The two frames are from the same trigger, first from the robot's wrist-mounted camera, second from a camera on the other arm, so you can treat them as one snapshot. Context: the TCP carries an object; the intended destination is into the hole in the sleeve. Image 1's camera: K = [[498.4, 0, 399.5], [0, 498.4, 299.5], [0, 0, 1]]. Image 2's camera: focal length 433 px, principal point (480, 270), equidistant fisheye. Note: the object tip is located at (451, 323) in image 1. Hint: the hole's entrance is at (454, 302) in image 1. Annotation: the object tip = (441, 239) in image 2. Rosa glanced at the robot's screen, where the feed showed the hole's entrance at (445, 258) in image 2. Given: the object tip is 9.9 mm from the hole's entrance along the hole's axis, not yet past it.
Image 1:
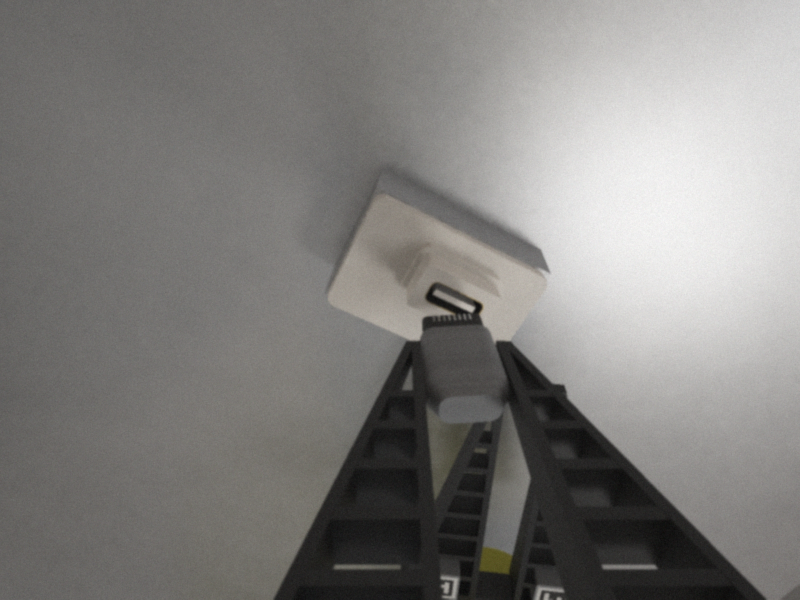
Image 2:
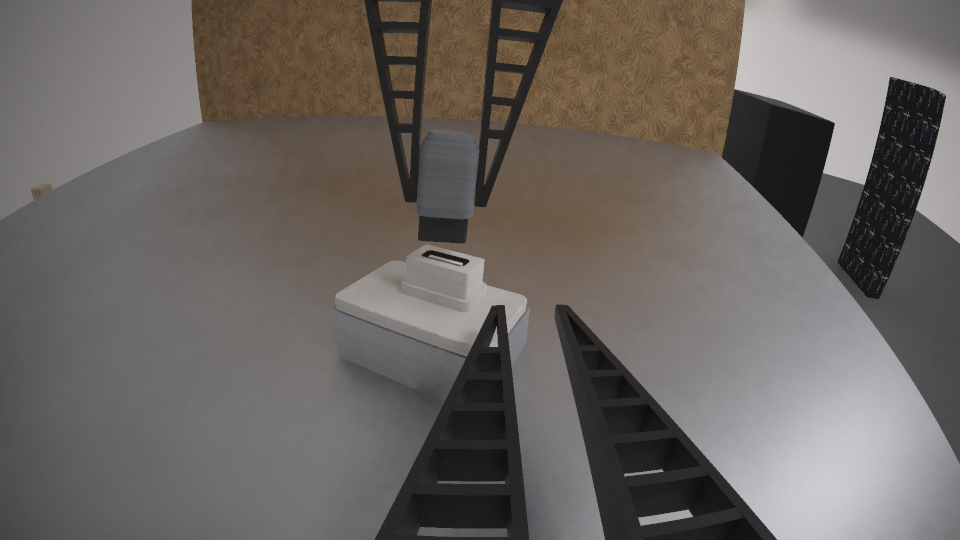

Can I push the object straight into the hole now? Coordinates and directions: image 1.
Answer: Not yet. Turn the object 30.0 degrees clockwise, as seen from its back end. Shift the object 2 mm to the right and 3 mm toward the viewer. Then push it straight in.
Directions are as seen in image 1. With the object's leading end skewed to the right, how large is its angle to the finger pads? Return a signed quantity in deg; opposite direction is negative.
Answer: -1.3
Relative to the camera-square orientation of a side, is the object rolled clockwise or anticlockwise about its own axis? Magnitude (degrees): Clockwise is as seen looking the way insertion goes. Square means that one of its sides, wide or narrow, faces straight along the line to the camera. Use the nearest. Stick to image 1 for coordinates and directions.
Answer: Clockwise, 10.5 degrees
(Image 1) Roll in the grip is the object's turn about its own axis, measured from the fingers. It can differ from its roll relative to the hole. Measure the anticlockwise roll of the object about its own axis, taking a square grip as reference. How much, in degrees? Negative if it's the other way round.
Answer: 3.2
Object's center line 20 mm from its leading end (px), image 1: (458, 356)
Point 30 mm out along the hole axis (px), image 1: (463, 347)
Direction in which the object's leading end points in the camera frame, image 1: [-0.02, -0.46, 0.89]
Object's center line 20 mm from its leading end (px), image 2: (445, 192)
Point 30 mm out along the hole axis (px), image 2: (448, 190)
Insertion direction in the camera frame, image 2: [-0.08, 0.90, 0.42]
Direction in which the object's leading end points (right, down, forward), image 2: [-0.11, 0.89, 0.44]
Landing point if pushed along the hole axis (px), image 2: (440, 260)
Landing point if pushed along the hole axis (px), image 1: (448, 310)
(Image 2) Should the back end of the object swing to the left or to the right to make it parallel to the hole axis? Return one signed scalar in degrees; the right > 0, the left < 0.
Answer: -1.9
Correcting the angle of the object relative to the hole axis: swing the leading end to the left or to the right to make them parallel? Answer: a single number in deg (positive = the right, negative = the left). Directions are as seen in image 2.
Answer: 1.9
